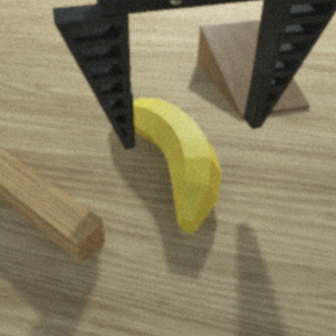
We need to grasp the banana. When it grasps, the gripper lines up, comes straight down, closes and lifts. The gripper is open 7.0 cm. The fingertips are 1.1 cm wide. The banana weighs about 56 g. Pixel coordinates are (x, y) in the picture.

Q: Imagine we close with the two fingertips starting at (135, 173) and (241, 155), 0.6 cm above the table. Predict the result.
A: It's held firmly, and lifts cleanly.
